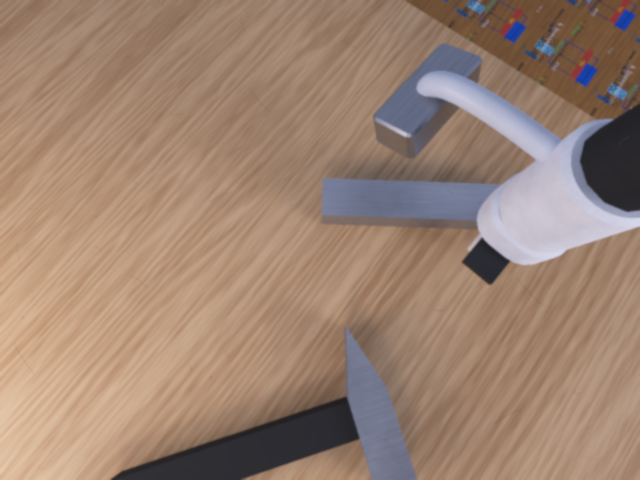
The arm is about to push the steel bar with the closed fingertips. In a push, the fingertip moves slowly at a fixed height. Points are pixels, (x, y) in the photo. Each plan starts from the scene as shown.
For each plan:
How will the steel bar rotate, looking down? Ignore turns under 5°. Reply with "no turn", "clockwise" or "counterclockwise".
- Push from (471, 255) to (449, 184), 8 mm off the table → counterclockwise
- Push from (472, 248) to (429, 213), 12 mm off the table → counterclockwise
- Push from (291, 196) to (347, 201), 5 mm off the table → no turn
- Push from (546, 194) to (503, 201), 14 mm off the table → no turn
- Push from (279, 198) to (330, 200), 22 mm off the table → no turn
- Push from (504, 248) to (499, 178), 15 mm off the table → counterclockwise
